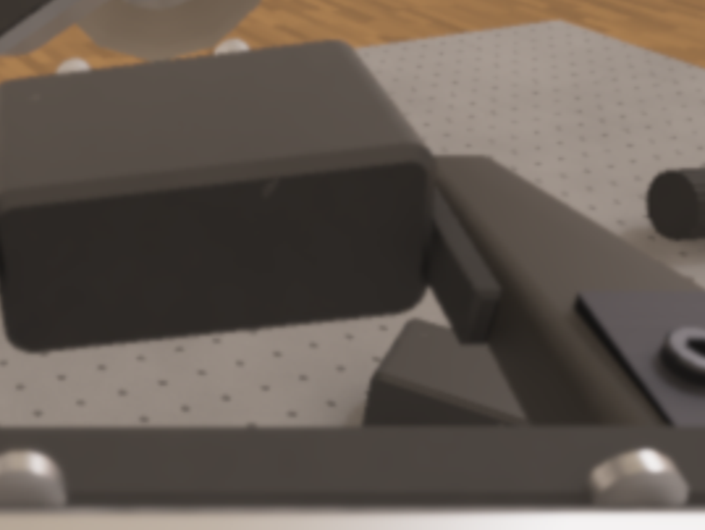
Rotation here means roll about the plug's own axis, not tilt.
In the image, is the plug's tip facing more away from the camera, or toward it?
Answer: away
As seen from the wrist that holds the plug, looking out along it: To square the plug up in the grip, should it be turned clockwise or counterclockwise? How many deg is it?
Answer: clockwise, 8 degrees
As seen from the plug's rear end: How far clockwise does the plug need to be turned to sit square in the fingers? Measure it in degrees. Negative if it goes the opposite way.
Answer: +8
